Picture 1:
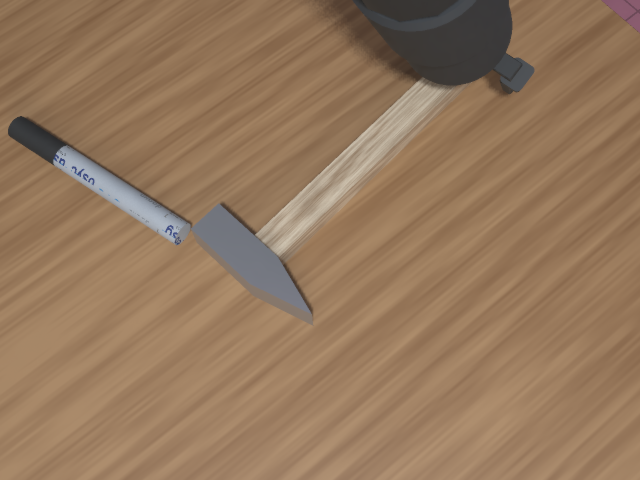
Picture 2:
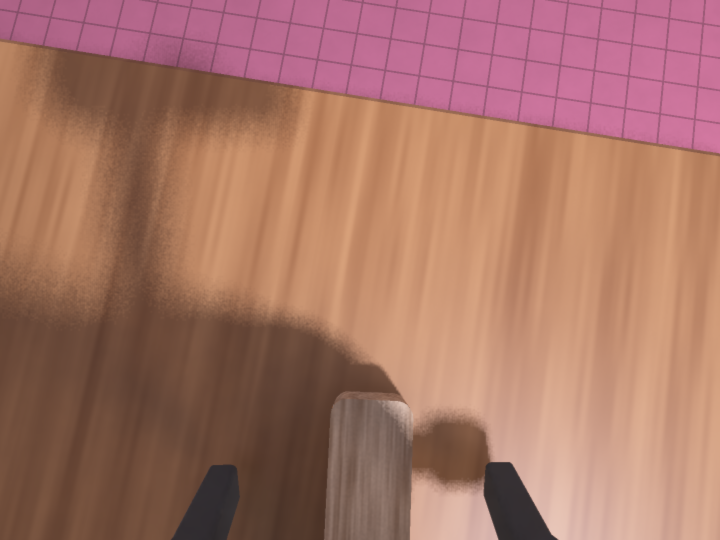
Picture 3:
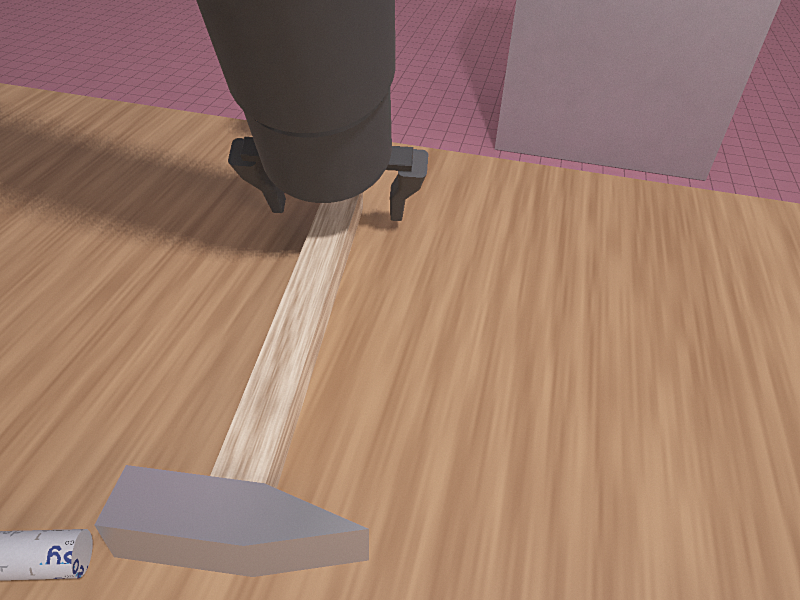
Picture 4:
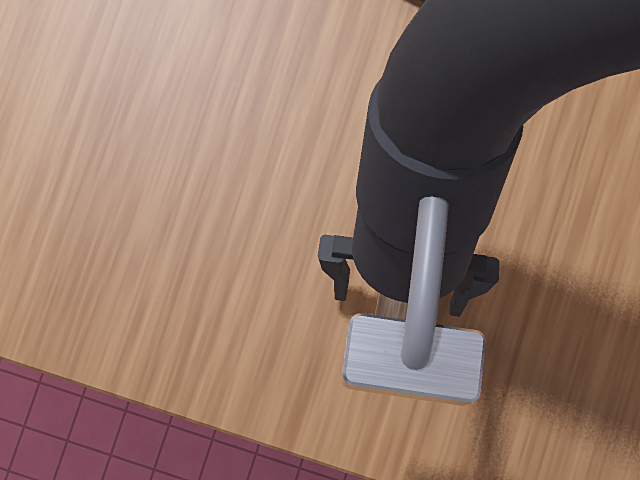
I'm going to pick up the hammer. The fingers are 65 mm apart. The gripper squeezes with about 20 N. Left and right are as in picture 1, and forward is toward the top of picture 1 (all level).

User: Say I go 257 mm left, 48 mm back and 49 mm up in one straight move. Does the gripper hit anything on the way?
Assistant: Yes
